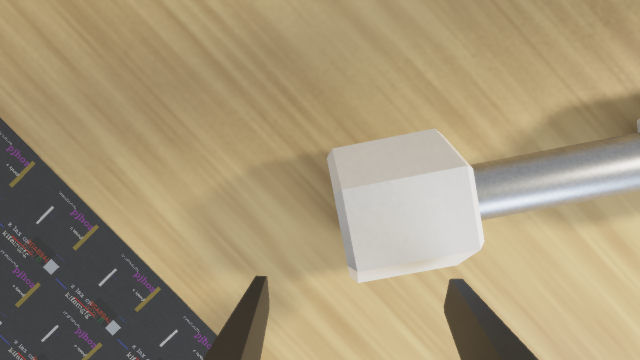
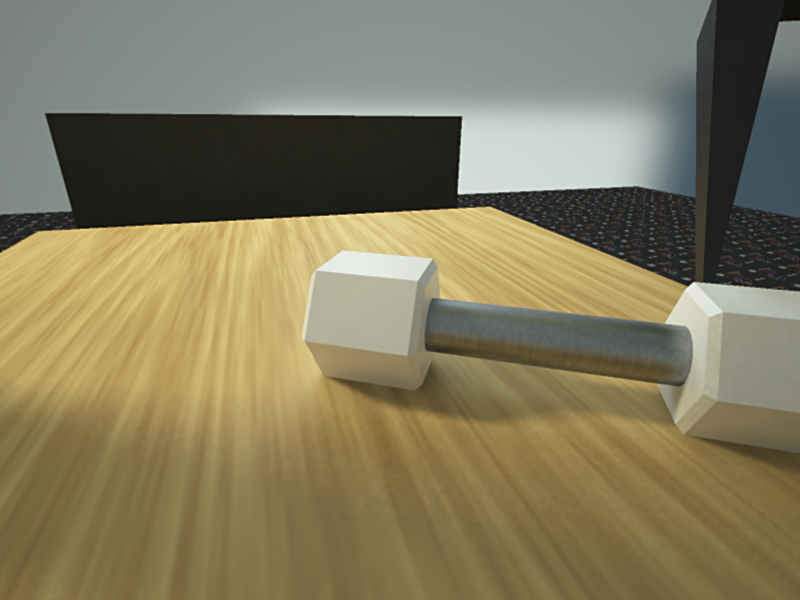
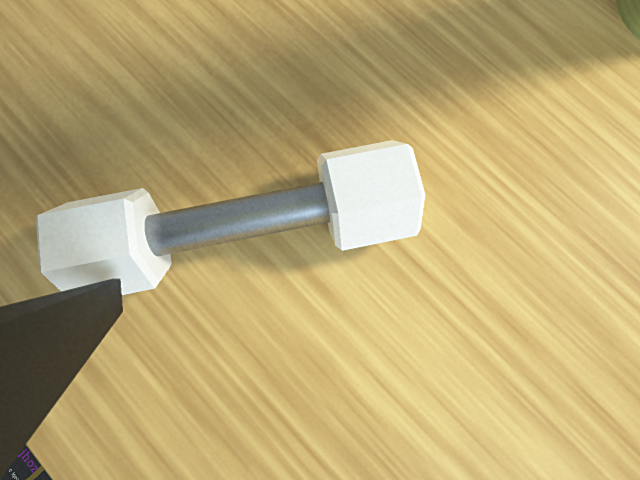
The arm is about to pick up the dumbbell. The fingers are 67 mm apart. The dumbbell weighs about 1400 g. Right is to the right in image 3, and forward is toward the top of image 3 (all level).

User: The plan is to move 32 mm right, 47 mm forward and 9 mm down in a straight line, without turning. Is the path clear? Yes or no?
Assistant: No
